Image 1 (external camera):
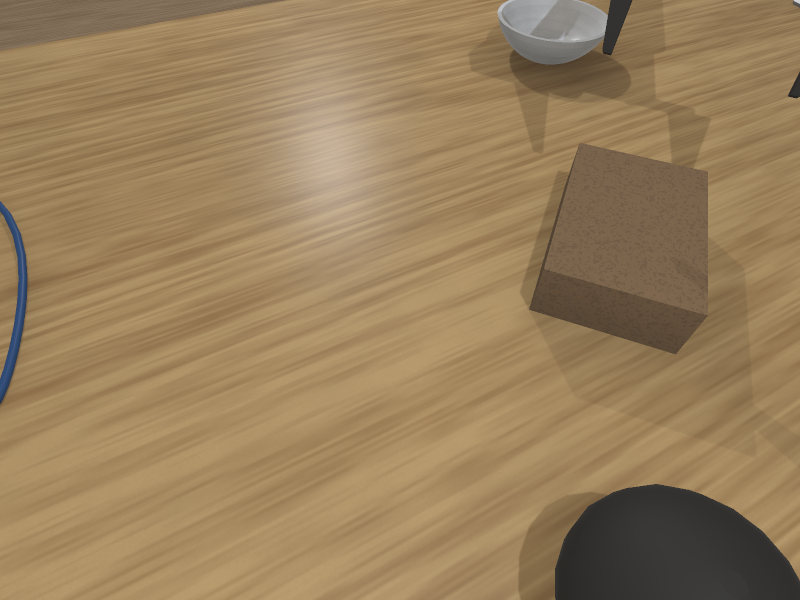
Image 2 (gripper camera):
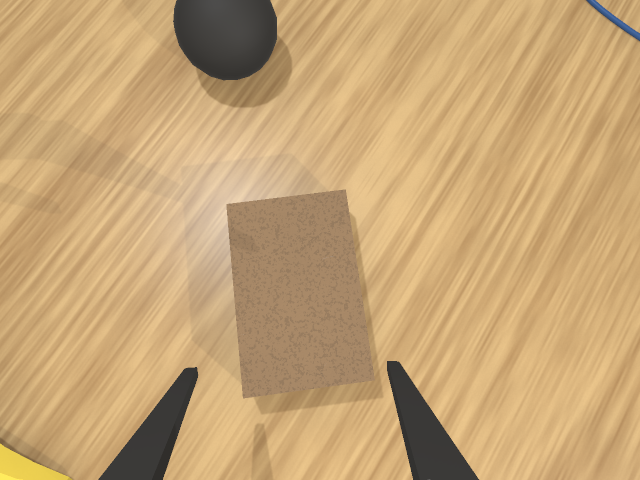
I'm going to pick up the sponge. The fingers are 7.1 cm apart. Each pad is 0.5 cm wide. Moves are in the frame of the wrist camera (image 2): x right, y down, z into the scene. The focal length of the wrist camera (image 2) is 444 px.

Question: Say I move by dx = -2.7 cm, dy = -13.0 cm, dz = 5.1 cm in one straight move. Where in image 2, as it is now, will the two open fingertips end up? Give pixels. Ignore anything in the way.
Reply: (172, 75) and (317, 72)

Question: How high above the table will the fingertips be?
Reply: 5.7 cm

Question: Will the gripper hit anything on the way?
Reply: No

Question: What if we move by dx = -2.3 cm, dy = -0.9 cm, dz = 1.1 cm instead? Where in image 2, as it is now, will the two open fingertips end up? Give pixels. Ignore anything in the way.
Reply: (148, 340) and (326, 335)

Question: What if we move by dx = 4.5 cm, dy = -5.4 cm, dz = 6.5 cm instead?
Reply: (318, 229) and (454, 226)
